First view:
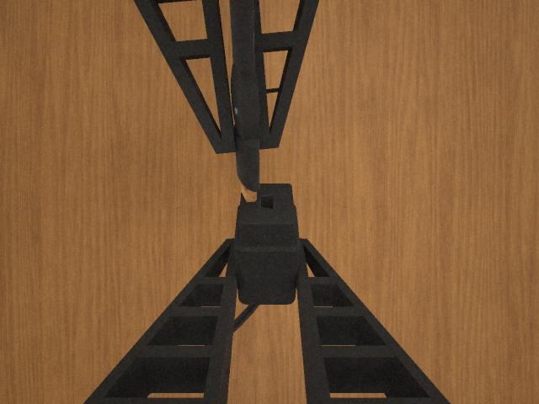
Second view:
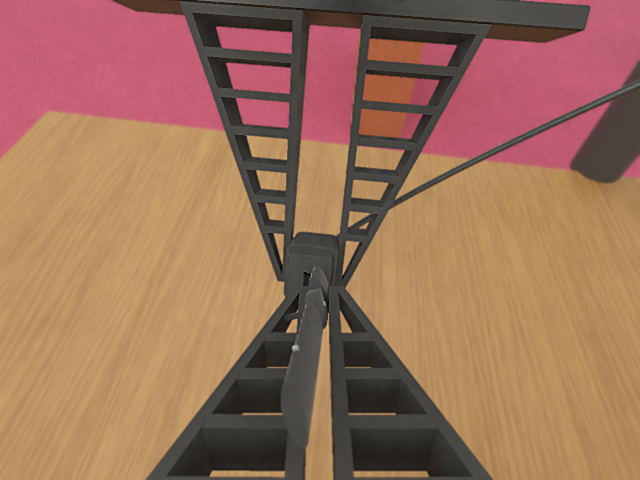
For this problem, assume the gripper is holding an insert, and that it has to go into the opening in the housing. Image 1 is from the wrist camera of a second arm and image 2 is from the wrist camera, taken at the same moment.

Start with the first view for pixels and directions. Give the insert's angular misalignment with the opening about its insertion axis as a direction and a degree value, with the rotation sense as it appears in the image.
anticlockwise 20 deg
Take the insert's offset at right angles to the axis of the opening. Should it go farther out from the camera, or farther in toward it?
Farther out from the camera, 2 mm.
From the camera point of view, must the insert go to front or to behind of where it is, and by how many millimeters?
To behind, 2 mm
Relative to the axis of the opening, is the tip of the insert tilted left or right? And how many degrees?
0°
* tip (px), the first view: [248, 198]
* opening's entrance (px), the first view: [266, 201]
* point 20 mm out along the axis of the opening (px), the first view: [266, 125]
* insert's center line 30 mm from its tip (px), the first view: [243, 67]
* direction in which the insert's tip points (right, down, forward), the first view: [0.00, 0.78, 0.62]
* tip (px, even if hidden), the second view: [322, 279]
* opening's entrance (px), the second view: [307, 281]
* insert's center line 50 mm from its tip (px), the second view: [305, 366]
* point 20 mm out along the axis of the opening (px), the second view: [300, 304]
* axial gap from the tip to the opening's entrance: 2 mm
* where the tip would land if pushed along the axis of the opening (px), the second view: [322, 276]
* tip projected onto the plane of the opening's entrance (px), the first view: [249, 205]
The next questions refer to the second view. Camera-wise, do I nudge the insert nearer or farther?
farther
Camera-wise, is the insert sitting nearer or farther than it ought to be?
nearer
